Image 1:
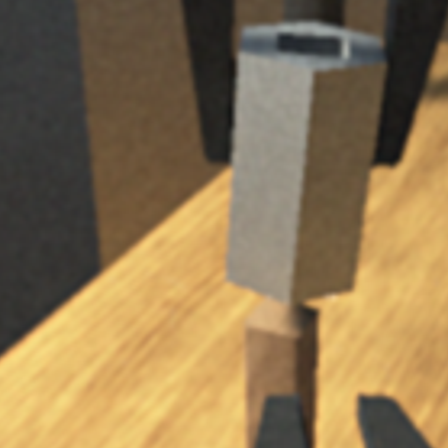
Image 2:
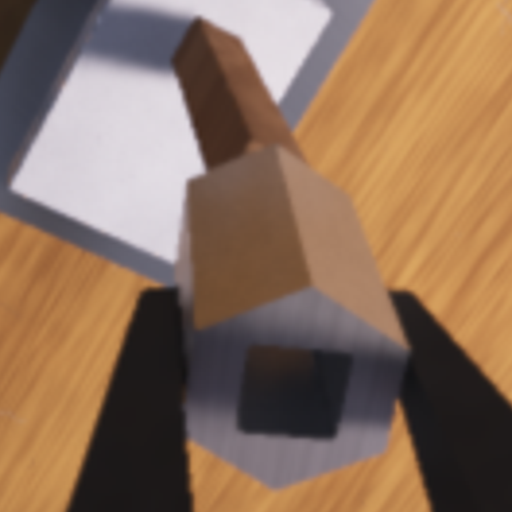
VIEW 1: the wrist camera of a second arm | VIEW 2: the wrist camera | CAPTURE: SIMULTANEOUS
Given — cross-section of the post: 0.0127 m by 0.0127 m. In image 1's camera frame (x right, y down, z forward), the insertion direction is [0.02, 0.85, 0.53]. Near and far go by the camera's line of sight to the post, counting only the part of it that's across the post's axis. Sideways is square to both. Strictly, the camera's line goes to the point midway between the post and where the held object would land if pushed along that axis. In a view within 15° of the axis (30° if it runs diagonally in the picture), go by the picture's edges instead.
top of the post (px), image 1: (282, 316)
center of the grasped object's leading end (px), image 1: (289, 269)
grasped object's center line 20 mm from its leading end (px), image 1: (298, 180)
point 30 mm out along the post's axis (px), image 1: (283, 183)
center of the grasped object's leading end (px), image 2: (261, 229)
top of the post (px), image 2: (263, 188)
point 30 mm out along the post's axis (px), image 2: (298, 271)
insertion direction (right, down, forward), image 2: [-0.09, -0.42, 0.91]
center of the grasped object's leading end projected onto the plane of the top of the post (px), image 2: (252, 206)
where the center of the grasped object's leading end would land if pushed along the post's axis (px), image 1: (289, 308)
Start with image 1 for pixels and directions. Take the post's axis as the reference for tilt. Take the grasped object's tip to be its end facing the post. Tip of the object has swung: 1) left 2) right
1
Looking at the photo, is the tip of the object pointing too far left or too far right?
It's pointing too far left.
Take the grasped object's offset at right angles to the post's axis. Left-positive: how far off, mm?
-1.5 mm
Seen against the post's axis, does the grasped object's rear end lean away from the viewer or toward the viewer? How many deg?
0.6° away
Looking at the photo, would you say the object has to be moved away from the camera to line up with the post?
No
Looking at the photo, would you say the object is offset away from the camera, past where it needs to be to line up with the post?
Yes
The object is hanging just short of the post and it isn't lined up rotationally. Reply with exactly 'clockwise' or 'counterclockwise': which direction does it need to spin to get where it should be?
clockwise
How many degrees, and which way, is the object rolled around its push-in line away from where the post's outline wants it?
22.6° counterclockwise.
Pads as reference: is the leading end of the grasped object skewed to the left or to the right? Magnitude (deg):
1.4° left
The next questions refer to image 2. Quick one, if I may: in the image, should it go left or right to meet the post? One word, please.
right
